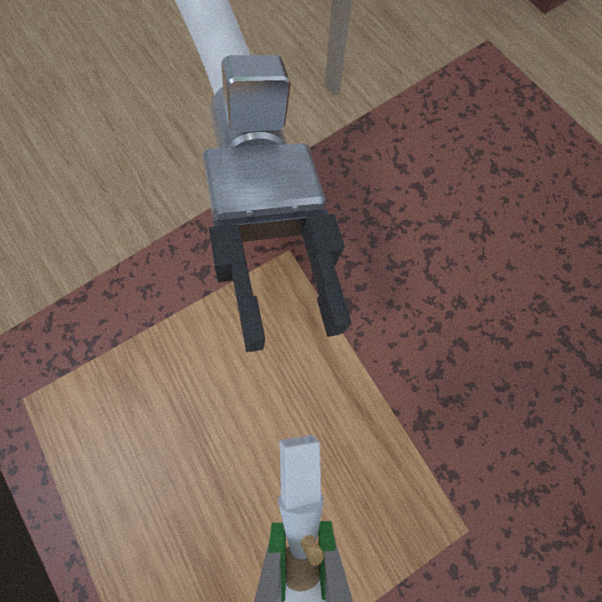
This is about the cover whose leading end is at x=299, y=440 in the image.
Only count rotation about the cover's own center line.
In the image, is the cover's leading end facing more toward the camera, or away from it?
toward
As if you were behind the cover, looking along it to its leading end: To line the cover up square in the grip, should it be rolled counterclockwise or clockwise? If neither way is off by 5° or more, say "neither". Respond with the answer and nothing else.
counterclockwise
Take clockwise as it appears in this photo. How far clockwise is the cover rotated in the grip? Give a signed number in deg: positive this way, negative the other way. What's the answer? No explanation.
-19
